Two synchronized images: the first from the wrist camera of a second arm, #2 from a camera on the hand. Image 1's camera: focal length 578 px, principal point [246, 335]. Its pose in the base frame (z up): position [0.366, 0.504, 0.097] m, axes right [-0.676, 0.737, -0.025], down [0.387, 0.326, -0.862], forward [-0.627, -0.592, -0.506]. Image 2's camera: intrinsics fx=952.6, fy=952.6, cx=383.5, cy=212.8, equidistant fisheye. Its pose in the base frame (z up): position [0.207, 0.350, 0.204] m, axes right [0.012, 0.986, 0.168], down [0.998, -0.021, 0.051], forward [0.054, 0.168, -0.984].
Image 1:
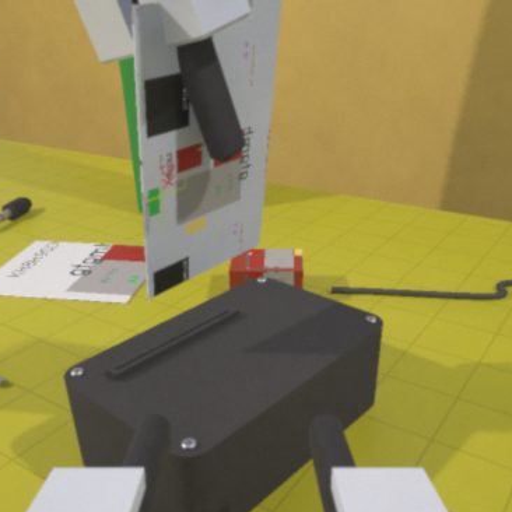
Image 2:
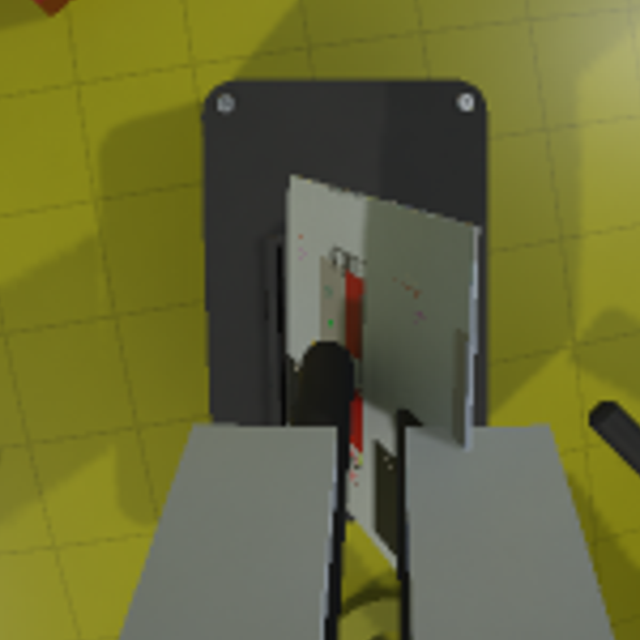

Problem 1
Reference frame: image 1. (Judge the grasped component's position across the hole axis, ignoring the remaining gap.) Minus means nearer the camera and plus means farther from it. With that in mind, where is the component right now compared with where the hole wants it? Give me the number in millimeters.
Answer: +10.0 mm
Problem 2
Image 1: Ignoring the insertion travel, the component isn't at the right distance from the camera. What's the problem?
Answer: It's too far from the camera.
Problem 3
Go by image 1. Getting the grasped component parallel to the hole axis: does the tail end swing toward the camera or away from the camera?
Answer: Away
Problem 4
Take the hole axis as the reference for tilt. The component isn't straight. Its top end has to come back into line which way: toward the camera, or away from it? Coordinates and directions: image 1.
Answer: away
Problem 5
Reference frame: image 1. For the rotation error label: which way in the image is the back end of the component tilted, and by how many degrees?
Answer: Right, 4°
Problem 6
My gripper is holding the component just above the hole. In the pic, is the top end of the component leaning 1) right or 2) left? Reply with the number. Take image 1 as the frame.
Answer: 1
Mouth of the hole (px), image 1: [177, 336]
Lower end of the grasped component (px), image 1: [207, 269]
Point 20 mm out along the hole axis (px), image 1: [172, 286]
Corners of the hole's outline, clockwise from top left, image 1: [117, 366], [226, 310], [229, 311], [119, 368]
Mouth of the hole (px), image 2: [282, 364]
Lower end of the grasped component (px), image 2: [290, 308]
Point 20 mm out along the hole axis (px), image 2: [288, 384]
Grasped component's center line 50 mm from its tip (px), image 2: [370, 372]
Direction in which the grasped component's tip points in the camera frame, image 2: [-0.34, -0.11, 0.93]
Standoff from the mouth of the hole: 20.9 mm
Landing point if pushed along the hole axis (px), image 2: [283, 294]
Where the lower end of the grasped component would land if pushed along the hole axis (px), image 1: [211, 320]
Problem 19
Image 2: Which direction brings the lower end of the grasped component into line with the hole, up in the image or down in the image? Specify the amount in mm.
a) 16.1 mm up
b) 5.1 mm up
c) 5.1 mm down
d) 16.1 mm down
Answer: d
